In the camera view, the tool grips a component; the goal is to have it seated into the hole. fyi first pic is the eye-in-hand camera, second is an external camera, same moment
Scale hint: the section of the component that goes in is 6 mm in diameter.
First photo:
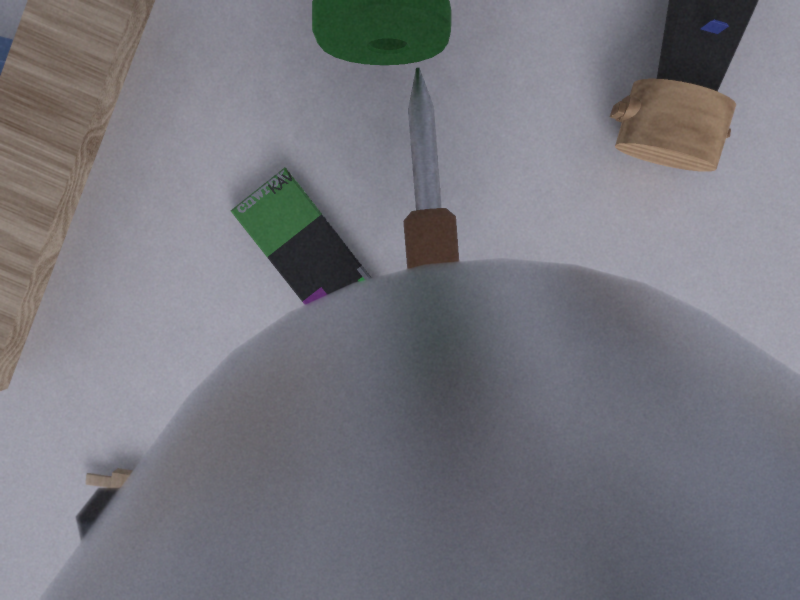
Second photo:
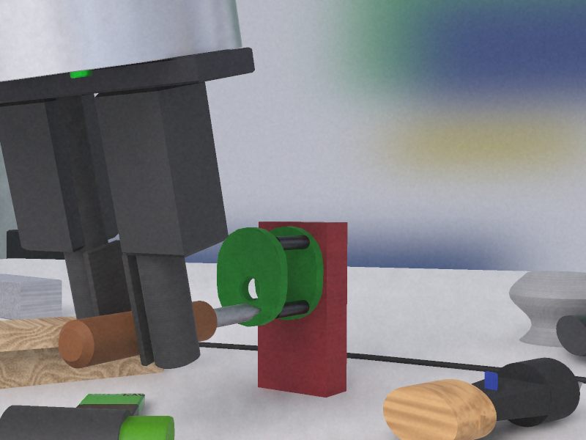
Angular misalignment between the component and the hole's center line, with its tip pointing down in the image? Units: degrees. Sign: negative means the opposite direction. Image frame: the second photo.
-1.0
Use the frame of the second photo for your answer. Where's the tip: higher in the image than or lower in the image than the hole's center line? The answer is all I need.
lower
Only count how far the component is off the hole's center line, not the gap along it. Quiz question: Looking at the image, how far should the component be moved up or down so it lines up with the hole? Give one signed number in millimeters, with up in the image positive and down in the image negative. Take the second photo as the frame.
+7.2 mm
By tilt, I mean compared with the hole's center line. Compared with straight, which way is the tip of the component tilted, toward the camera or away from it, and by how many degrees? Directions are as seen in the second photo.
Away from the camera, 4.7°
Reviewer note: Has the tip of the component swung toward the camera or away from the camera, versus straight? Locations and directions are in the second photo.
The tip has swung 4.7° away from the camera.
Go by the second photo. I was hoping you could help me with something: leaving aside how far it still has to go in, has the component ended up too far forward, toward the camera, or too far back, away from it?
forward
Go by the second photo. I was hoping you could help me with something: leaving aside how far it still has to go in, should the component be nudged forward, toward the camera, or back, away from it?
back
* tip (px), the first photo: [417, 68]
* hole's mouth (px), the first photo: [388, 46]
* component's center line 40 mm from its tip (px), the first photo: [431, 245]
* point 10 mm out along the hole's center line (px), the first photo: [388, 94]
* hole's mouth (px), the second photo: [249, 289]
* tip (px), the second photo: [260, 309]
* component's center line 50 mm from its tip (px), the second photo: [167, 327]
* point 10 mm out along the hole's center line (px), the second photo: [231, 291]
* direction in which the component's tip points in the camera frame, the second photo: [0.50, -0.01, 0.86]
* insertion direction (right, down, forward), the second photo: [0.57, -0.01, 0.82]
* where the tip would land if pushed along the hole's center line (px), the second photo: [264, 308]
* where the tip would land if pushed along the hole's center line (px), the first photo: [417, 56]
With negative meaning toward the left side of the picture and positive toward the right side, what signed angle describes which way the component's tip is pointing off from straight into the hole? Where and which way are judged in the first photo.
-4.8°
